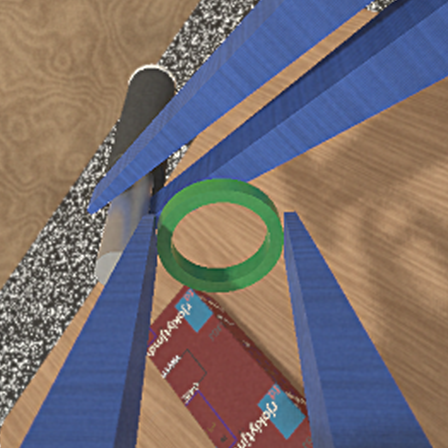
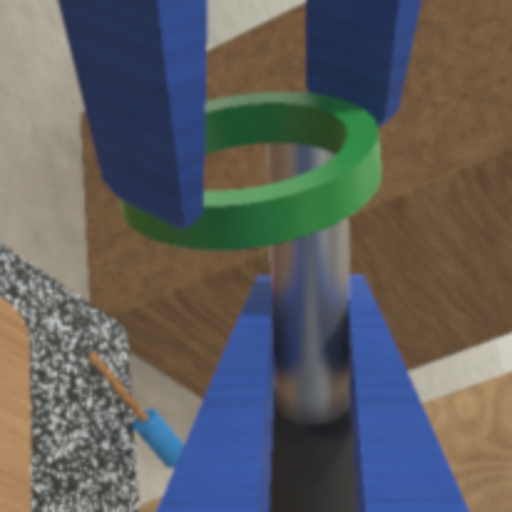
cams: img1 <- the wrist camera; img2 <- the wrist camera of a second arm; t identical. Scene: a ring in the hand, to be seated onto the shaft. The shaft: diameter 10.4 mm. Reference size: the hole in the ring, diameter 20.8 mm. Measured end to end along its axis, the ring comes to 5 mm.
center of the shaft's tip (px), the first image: [117, 270]
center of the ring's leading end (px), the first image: [219, 230]
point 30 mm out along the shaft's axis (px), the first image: [99, 363]
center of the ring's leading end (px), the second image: [250, 186]
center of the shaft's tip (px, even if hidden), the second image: [306, 117]
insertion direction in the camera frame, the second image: [0.03, 0.89, 0.45]
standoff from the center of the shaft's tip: 3.5 mm
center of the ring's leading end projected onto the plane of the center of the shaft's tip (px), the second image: [252, 216]
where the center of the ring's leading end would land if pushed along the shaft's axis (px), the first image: [218, 221]

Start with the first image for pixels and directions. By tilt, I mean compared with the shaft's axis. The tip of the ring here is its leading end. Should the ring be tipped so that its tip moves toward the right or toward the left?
Its tip should move toward the right.

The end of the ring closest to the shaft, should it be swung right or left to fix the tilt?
It should be swung right.

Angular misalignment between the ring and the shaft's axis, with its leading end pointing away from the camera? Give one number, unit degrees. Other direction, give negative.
-4

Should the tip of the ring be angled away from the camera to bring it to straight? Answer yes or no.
yes

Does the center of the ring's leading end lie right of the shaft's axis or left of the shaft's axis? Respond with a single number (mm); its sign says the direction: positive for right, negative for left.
21.5

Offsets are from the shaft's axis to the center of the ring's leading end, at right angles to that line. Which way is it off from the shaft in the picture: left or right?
Right

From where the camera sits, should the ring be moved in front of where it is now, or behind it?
behind
